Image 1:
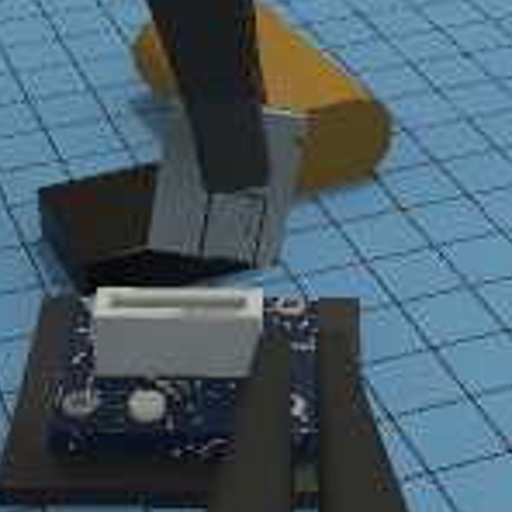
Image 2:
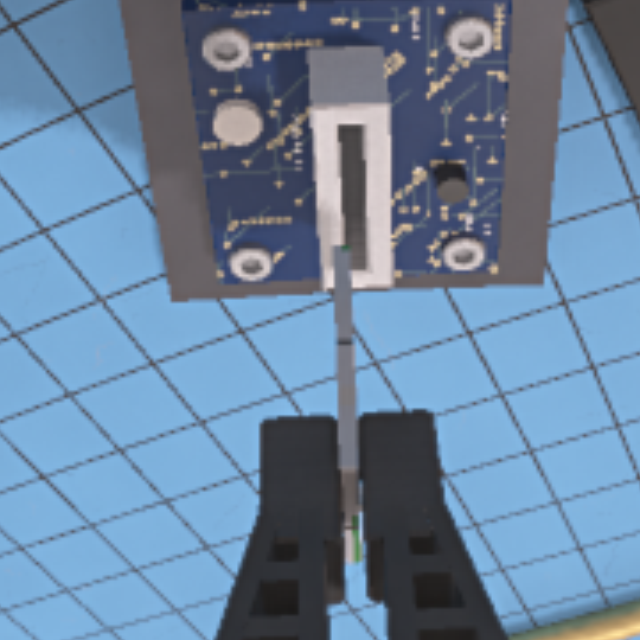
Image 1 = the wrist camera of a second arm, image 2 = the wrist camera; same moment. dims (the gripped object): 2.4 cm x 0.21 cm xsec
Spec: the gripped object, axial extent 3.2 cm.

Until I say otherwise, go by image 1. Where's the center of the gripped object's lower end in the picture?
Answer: (212, 255)

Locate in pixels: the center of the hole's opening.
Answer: (177, 302)

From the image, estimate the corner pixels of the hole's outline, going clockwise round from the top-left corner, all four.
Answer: (112, 296), (245, 297), (244, 307), (110, 306)

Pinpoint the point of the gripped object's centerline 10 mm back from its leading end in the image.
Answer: (220, 210)

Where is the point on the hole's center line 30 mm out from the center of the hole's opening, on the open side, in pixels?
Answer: (170, 163)

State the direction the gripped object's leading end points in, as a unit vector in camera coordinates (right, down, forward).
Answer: [-0.17, 0.80, 0.58]

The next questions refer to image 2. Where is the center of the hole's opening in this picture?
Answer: (354, 202)

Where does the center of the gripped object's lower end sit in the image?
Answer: (344, 302)

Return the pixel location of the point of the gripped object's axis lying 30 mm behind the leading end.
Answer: (351, 504)

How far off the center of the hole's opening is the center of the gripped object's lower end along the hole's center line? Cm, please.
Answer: 1.2 cm

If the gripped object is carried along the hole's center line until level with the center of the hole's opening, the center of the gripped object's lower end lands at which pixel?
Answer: (340, 242)

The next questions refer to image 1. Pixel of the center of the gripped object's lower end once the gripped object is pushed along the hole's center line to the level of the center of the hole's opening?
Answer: (214, 308)

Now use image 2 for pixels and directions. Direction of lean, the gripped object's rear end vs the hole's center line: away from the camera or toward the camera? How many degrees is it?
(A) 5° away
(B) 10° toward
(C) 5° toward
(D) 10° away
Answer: D

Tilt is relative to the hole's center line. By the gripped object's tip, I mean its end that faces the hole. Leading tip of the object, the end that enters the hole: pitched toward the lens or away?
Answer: Toward the lens

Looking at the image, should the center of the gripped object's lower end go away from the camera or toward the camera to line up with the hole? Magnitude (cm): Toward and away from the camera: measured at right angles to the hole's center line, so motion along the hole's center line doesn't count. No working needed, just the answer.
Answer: Toward, 0.7 cm

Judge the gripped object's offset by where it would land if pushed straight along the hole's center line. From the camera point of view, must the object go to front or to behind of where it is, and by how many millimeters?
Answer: To front, 7 mm

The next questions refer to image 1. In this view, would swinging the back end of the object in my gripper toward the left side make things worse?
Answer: No

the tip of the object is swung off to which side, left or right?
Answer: left
